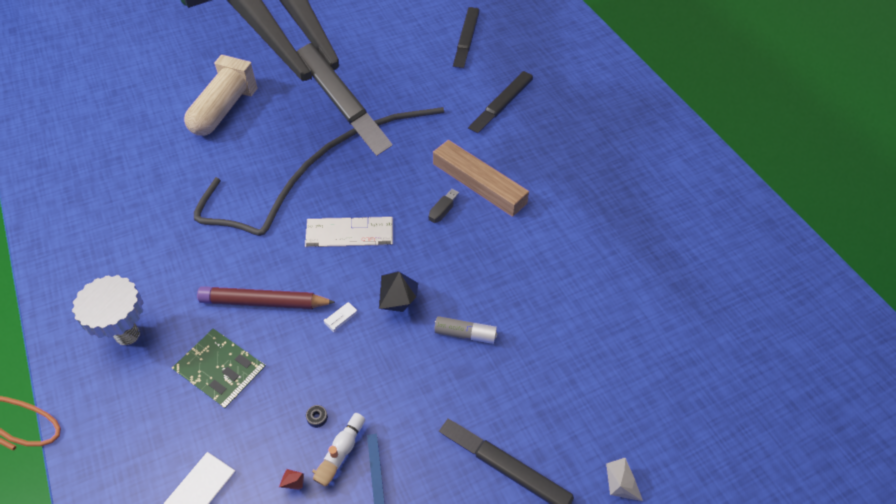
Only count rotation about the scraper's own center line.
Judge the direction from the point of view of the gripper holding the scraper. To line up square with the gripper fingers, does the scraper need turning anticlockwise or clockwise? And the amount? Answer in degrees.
14 deg anticlockwise
